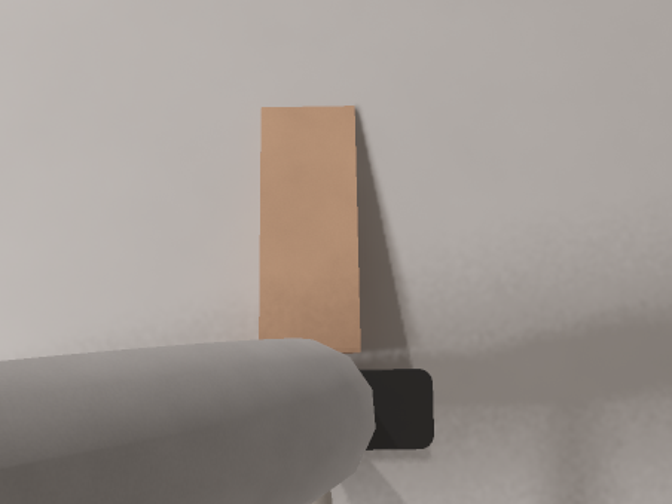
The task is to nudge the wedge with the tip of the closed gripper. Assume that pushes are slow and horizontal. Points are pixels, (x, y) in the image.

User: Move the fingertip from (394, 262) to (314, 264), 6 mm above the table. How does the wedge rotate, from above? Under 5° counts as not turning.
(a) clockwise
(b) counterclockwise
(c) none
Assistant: c
